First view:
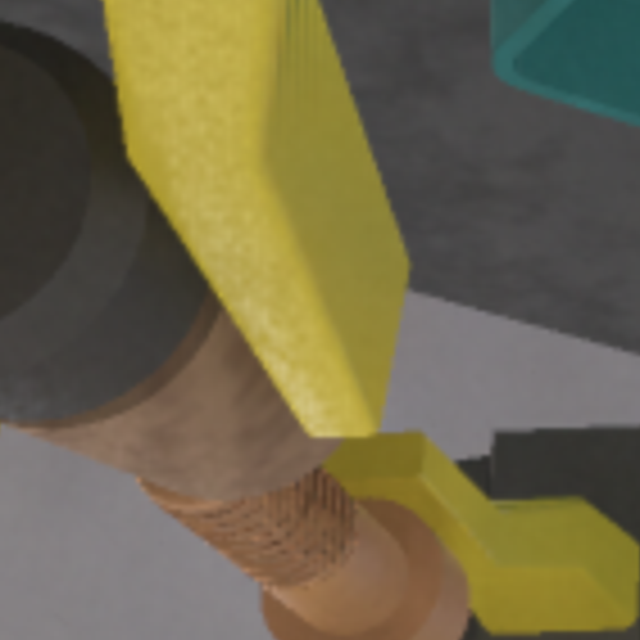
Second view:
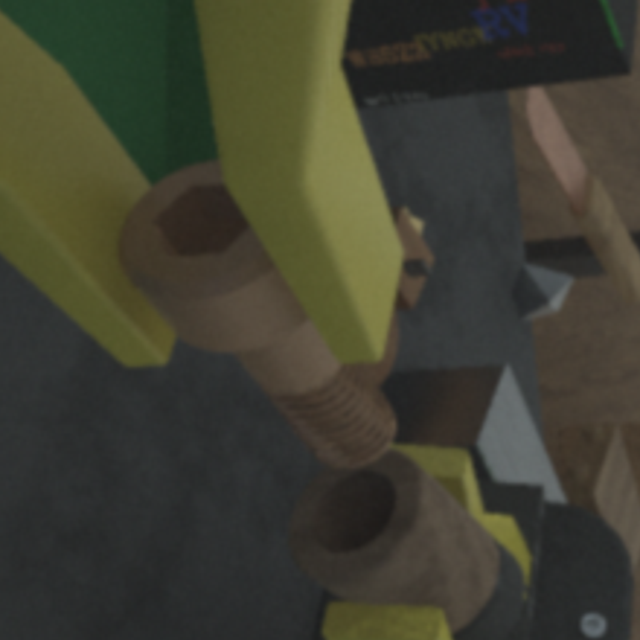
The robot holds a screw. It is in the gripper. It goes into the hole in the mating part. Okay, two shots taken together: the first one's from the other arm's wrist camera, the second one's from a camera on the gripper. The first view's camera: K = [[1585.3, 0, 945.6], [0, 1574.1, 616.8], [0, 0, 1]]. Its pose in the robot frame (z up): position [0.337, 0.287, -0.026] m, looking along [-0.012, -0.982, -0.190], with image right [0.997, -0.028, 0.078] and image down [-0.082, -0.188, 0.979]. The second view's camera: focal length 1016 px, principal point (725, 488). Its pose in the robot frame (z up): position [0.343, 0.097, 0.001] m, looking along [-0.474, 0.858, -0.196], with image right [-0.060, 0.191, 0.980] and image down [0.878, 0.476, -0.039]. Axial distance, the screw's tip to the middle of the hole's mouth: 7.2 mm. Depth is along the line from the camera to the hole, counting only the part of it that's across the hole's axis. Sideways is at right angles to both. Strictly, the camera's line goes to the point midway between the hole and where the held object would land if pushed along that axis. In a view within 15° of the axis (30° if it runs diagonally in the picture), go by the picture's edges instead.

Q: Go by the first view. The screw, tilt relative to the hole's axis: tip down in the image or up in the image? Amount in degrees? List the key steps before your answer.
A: Tip at (199, 443)
30 mm back along its center line: (369, 596)
If it were straight, that would be at (368, 522)
The difference has a component of 65.1 px down in the image
At about 11.62 px/mm, that's 65.1 / 11.62 = 5.6 mm
Its rear end leans asin(5.6 / 30) = 11° that way, so its tip points up in the image
So: 11° up
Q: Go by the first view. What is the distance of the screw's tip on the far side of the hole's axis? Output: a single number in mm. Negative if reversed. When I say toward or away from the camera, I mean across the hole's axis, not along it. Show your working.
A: The first view: tip at (199, 443), hole at (235, 364)
The second view: tip at (353, 433), hole at (354, 510)
Let g be the gap along the axis, d the offset away from the first view's camera, and s the offset downward in the first view
s ≈ 5.7 mm
In the first view it looks 0.9 mm out along the axis: 0.49 g - 0.87 d + 0.05 s = 0.9
In the second view it looks 5.8 mm out along the axis: 0.7 g + 0.66 d - 0.27 s = 5.8
Solving: g = 7.3 mm, d = 3.4 mm
So: 3.4
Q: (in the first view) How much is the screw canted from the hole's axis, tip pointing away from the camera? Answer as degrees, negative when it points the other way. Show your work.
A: Tip at (199, 443)
30 mm back along its center line: (369, 596)
If it were straight, that would be at (368, 522)
The difference has a component of 41.7 px toward the camera
At about 11.23 px/mm, that's 41.7 / 11.23 = 3.7 mm
Its rear end leans asin(3.7 / 30) = 7° that way, so its tip points away from the camera
So: 7
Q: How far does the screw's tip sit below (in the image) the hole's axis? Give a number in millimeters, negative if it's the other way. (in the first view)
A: 5.7
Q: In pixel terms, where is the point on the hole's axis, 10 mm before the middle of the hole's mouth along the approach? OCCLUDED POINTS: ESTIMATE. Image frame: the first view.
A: (301, 403)
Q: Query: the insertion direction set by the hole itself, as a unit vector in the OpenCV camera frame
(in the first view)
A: [-0.02, -0.12, -0.99]
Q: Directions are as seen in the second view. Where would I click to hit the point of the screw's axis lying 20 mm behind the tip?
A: (278, 323)
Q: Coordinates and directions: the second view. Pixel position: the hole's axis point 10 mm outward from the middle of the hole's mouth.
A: (301, 468)
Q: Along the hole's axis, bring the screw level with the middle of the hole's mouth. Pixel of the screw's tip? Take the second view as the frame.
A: (388, 464)
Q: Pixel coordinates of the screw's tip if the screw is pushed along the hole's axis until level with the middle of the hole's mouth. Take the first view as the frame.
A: (143, 417)
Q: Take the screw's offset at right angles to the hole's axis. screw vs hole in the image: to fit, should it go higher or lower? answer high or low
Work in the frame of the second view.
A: low
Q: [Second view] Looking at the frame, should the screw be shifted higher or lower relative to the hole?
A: Lower
